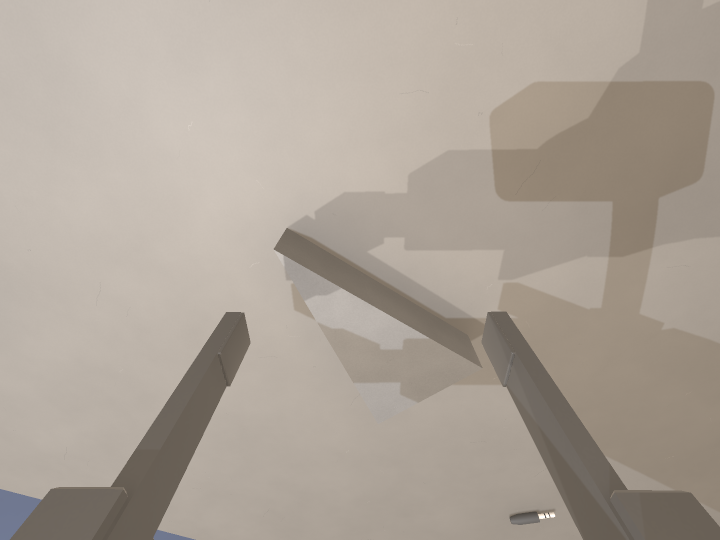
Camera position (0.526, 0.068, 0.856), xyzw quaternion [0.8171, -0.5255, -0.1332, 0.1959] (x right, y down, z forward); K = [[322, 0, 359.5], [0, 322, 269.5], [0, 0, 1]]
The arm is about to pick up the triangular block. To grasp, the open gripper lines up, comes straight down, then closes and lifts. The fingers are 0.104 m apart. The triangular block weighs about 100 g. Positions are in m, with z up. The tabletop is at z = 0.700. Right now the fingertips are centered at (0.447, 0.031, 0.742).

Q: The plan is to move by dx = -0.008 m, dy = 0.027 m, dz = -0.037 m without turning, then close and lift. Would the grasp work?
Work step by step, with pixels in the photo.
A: Open fingertips: (216, 279) and (409, 278)
Their height above the table: 0.005 m
Way in: clear.
The fingers overlap it by 0.022 m from their tips.
Width at the pads: 0.041 m
Once gripped, the pads press on it about 15° from head-on.
Weight: about 100 g
Center of mass: (383, 339), 0.040 m horizontally from the middle of where it's gripped
The pads can hold that.
Answer: Yes.

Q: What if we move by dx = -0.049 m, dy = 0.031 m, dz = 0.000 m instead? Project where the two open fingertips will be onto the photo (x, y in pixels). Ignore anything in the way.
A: (160, 379) and (372, 379)

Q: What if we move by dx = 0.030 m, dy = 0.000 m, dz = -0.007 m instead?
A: (271, 266) and (519, 265)

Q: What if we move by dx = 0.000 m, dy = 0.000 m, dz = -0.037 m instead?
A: (269, 285) and (461, 284)

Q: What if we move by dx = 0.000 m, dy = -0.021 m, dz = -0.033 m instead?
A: (305, 303) and (496, 303)

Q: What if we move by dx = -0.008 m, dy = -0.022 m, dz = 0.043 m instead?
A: (264, 443) and (565, 444)

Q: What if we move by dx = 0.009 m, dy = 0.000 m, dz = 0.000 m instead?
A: (253, 313) and (495, 312)

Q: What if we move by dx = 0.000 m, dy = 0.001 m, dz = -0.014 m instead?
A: (254, 309) and (472, 308)
